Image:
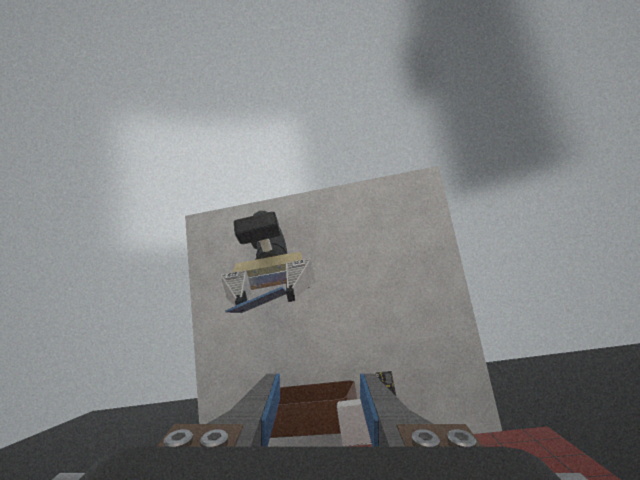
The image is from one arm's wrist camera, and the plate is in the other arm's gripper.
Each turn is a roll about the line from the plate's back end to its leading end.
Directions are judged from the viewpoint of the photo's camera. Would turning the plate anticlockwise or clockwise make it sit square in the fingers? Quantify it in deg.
12 degrees clockwise
